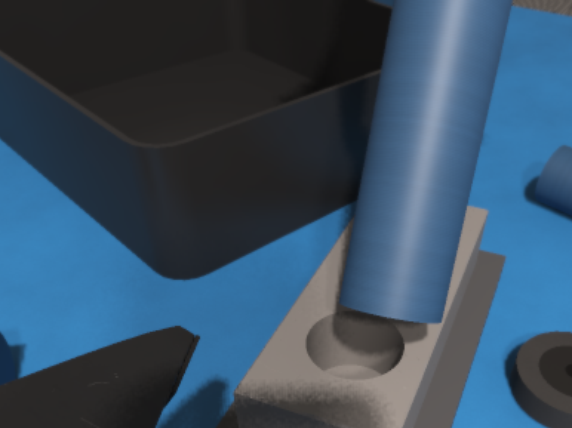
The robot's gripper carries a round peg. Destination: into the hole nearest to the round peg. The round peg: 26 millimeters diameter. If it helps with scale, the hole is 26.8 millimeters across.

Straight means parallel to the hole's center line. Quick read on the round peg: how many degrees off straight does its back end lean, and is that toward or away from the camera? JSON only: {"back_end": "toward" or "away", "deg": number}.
{"back_end": "away", "deg": 35}
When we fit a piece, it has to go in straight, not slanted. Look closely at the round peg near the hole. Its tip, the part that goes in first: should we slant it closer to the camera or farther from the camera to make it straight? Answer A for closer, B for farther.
B
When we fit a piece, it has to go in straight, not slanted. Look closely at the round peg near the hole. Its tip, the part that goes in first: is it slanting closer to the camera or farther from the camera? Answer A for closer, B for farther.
A
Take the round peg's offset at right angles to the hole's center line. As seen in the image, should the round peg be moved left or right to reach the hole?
Left
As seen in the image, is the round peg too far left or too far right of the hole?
Too far right
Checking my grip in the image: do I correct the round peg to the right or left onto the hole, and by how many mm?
Left, 8.3 mm
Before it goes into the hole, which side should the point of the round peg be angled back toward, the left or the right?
It should be angled back toward the right.
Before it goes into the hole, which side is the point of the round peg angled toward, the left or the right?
It's angled toward the left.
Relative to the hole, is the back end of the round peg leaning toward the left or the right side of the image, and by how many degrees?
Toward the right side, 6 degrees
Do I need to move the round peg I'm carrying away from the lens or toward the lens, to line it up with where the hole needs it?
I need to move it away from the lens.
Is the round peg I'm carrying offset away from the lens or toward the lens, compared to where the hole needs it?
It's offset toward the lens.
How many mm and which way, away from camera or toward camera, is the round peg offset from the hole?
2.5 mm toward the camera.
